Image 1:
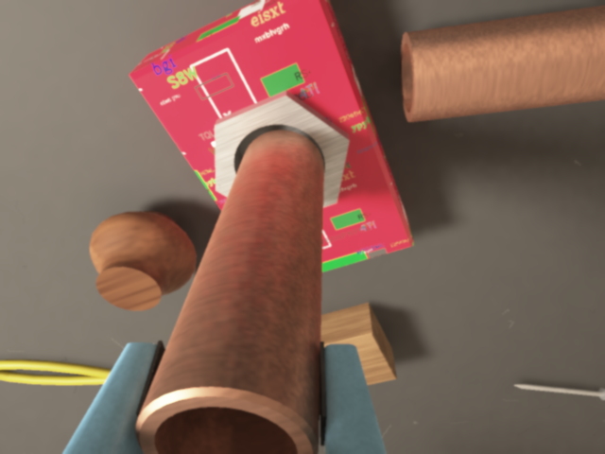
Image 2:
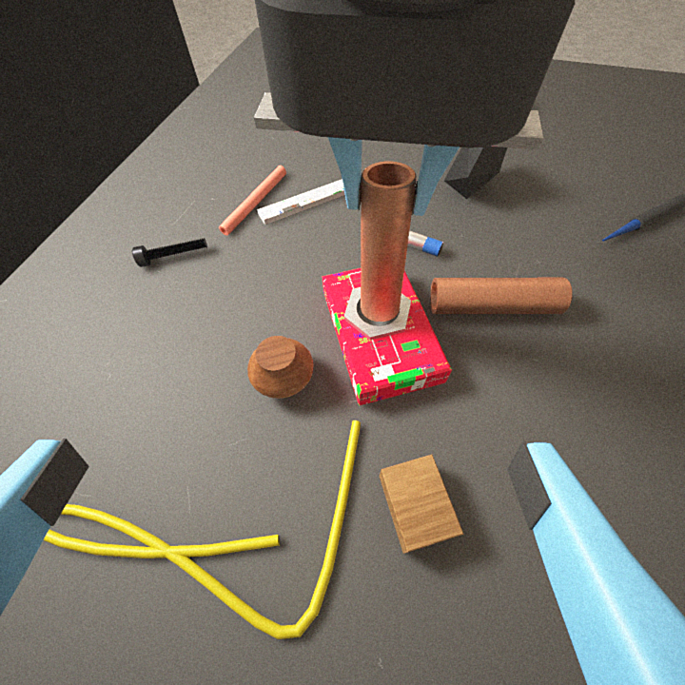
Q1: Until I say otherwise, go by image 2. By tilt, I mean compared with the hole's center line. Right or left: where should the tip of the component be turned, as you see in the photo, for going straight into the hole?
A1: left
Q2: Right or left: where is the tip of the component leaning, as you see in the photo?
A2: right
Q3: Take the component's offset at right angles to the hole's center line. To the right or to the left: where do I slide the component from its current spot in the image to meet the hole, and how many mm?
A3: To the left, 1.5 mm
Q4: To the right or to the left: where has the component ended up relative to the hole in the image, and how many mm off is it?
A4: To the right, 1.5 mm
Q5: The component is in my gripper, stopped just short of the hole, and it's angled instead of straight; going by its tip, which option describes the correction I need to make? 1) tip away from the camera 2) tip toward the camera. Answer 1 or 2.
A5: 1
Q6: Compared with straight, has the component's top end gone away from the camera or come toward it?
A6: Away
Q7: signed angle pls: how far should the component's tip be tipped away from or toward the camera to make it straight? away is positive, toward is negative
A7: +6°
